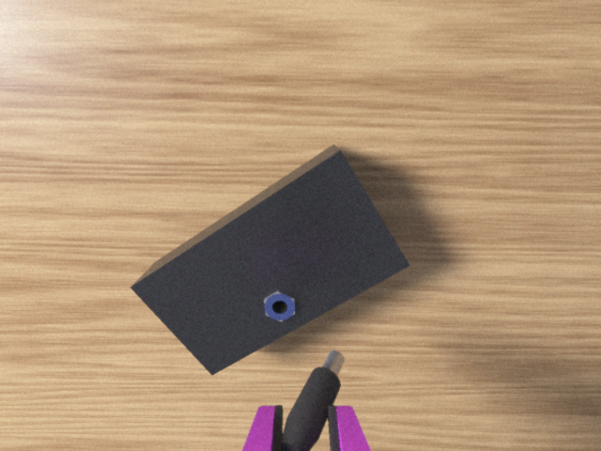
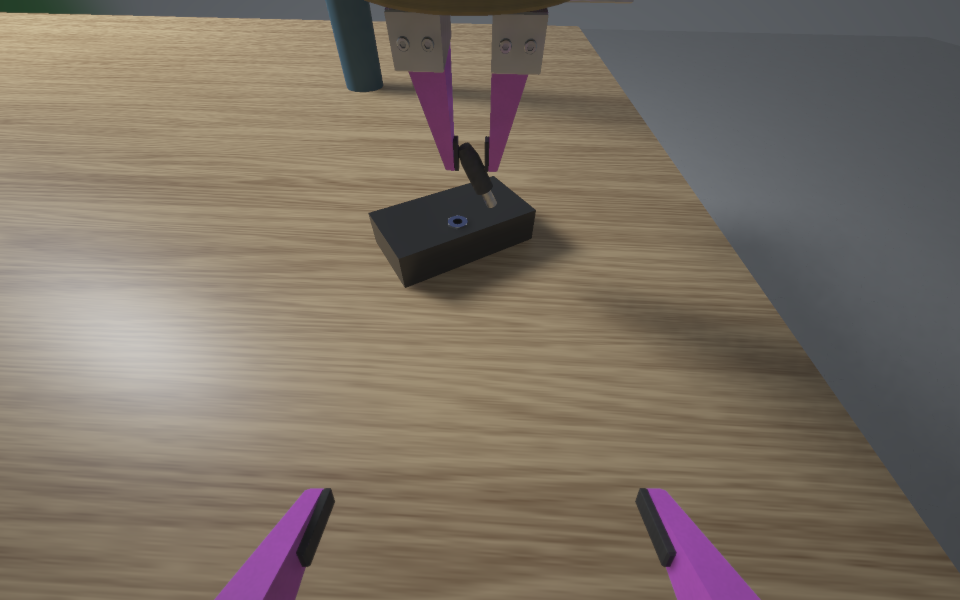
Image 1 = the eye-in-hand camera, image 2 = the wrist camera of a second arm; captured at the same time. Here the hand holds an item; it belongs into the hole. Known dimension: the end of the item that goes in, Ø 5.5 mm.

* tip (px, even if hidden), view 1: (337, 355)
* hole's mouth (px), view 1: (279, 307)
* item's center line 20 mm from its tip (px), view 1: (314, 403)
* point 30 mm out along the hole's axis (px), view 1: (273, 366)
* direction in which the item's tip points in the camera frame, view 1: [0.42, -0.32, 0.85]
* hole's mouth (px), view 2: (457, 221)
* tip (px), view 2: (492, 205)
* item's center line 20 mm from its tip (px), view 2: (477, 173)
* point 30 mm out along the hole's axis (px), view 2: (455, 173)
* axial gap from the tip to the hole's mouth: 16.3 mm
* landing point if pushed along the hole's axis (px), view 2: (491, 230)
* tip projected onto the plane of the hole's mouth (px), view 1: (332, 325)
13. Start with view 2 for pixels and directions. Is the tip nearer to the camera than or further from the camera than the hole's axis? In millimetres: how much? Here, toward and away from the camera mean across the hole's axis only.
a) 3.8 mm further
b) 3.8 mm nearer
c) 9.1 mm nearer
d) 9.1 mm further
c
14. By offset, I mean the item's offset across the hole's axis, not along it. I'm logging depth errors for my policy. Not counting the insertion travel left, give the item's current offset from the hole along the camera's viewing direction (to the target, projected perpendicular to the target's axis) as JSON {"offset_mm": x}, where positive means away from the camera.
{"offset_mm": -9.1}
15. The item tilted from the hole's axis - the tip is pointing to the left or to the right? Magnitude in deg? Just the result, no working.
24.8° right
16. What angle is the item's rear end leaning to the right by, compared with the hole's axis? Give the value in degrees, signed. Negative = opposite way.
-24.8
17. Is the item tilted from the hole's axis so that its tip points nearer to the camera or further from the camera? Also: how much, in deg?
0.8° further
